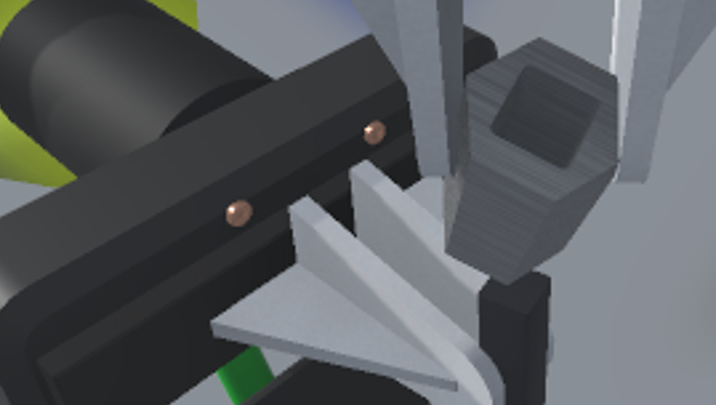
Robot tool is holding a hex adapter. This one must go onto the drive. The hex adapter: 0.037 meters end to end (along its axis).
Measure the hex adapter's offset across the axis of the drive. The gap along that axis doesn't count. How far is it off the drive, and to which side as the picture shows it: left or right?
2.1 mm to the left

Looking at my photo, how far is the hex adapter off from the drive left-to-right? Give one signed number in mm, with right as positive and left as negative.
-2.1 mm

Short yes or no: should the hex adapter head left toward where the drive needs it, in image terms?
No

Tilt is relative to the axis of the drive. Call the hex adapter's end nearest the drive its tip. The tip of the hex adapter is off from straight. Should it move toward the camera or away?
toward

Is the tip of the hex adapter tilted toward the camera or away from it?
away

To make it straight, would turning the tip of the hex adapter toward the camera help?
Yes

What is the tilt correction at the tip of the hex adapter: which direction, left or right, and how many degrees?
Right, 8°

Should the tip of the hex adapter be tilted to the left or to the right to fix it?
The tip should be tilted to the right.

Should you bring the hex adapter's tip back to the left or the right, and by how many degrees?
The right, 8°

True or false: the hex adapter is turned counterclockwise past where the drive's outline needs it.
True

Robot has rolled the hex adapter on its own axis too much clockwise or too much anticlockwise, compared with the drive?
anticlockwise

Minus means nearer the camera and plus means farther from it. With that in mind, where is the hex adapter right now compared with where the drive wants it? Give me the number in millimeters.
-5.4 mm

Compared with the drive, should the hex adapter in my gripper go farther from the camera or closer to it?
It should go farther from the camera.
